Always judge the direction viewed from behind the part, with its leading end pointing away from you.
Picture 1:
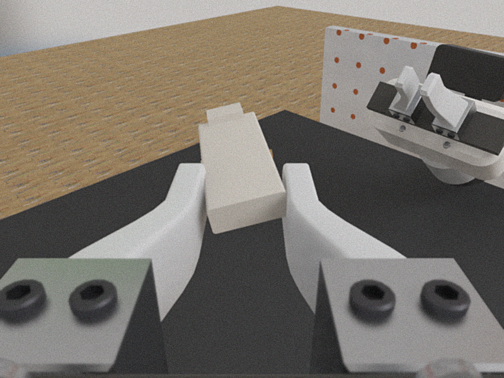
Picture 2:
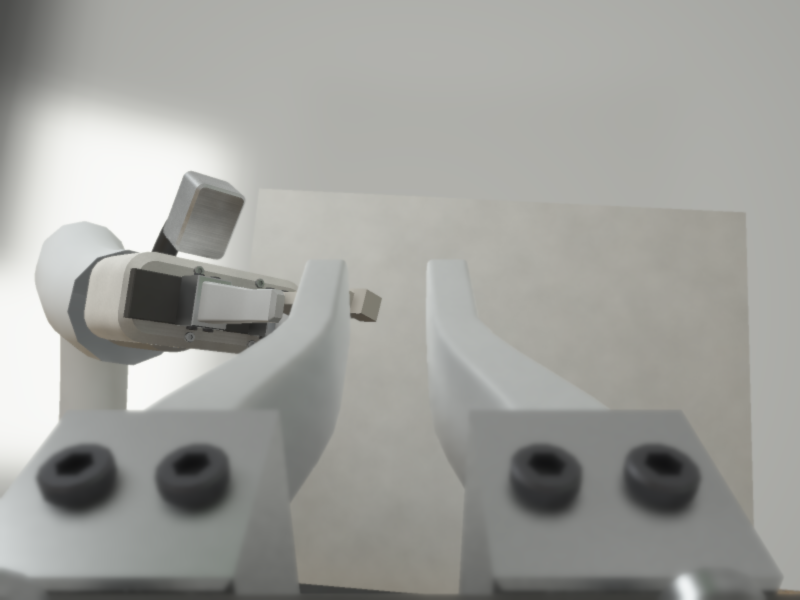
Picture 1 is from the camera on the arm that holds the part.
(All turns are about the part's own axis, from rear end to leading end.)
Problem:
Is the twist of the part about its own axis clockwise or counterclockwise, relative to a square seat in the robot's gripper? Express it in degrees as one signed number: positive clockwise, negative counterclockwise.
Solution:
-12
